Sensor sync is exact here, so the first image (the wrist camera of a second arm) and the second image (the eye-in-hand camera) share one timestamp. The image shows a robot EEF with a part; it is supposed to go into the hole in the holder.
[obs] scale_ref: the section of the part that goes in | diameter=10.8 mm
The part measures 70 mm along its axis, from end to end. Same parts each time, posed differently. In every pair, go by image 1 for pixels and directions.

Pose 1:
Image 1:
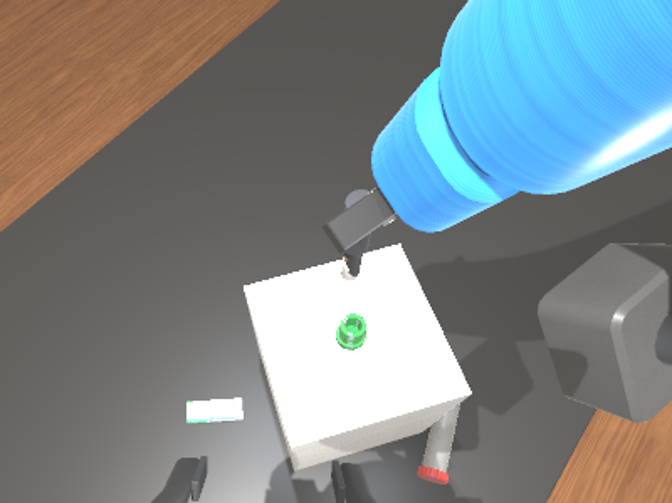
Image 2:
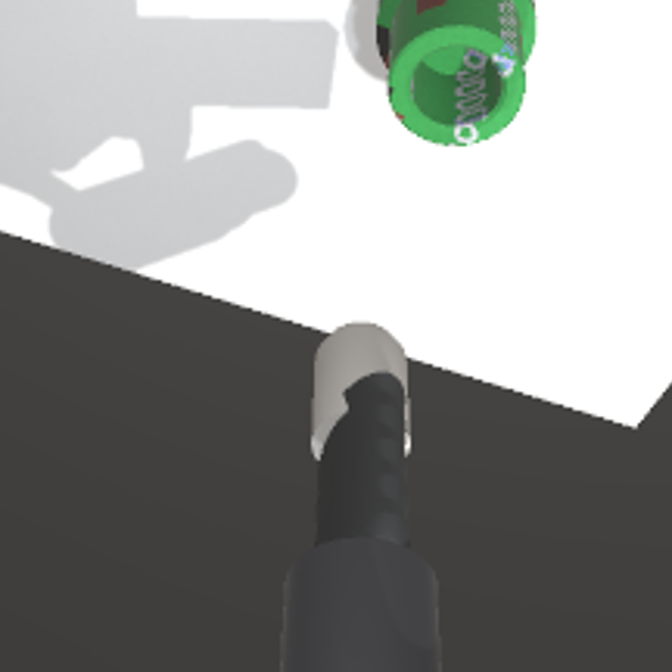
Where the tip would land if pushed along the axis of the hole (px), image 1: (345, 295)
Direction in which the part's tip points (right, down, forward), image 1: [0.07, 0.34, 0.94]

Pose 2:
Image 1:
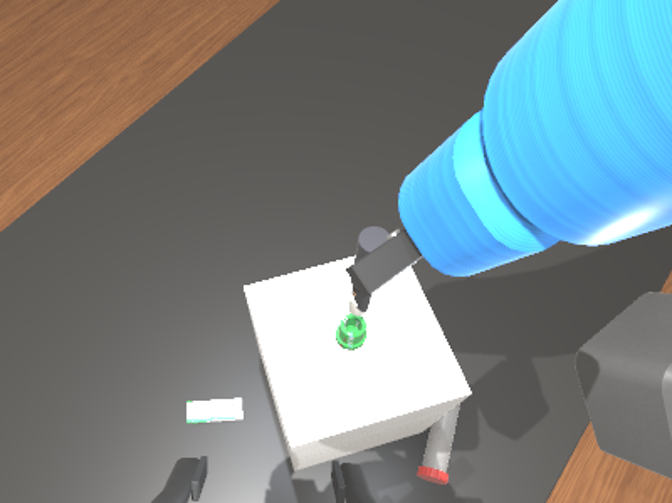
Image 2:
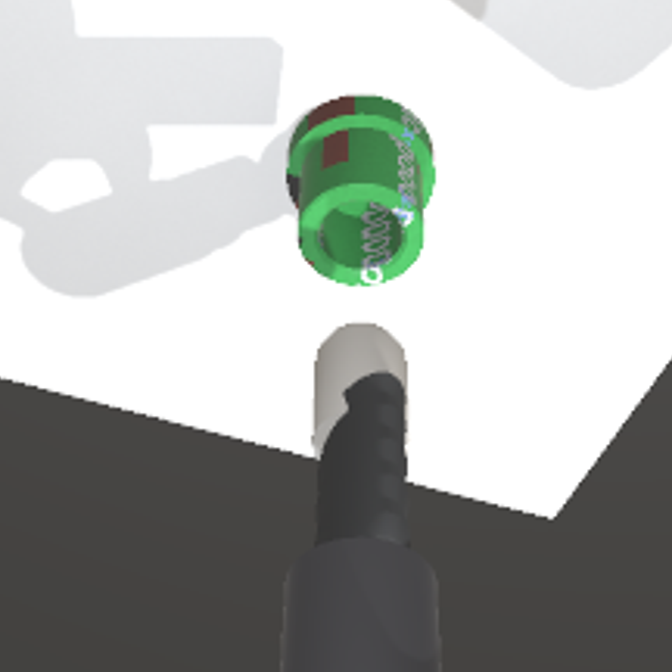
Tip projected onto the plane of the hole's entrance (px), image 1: (353, 324)
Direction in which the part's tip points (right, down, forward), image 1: [0.05, 0.39, 0.92]

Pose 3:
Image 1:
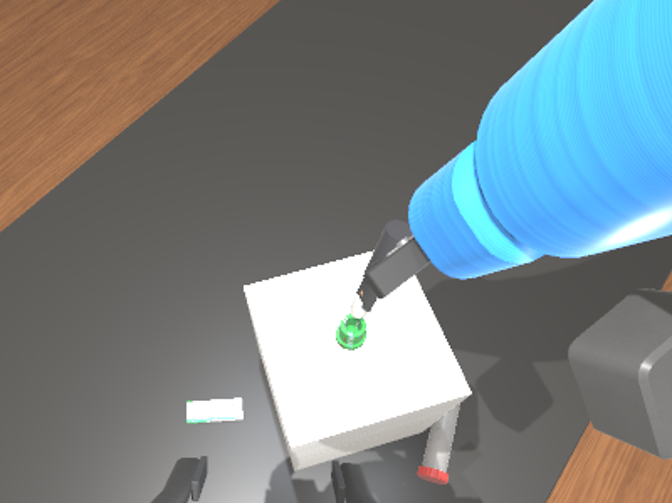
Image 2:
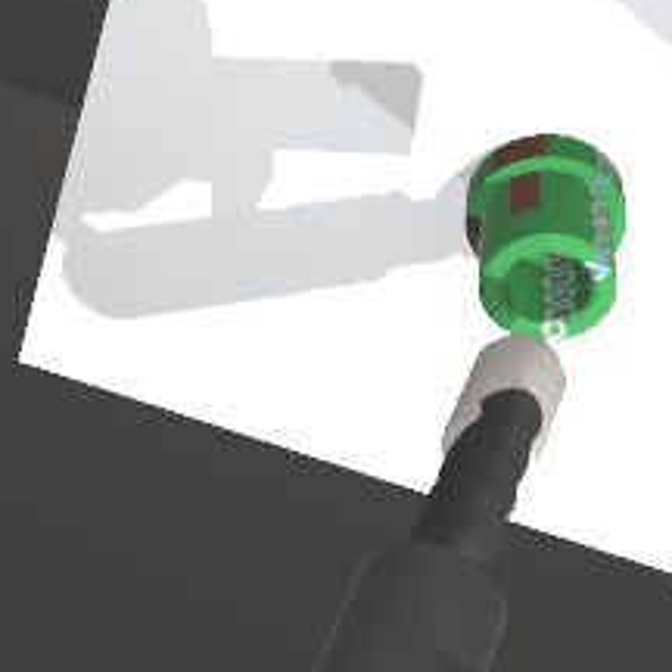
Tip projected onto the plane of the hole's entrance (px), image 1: (355, 321)
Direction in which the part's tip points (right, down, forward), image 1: [-0.16, 0.53, 0.83]
